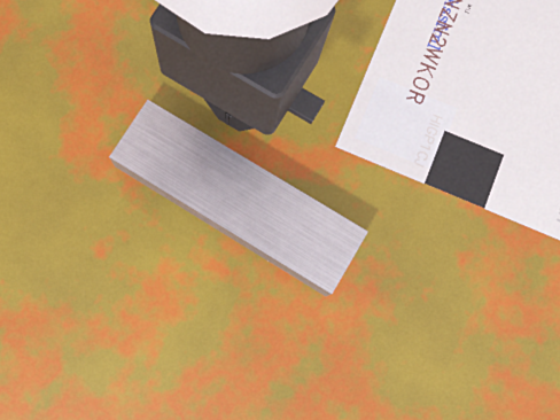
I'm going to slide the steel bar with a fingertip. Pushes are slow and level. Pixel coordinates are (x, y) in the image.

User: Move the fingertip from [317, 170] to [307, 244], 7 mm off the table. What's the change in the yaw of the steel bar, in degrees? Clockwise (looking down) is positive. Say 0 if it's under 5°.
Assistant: 20

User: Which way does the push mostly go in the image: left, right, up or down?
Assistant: down
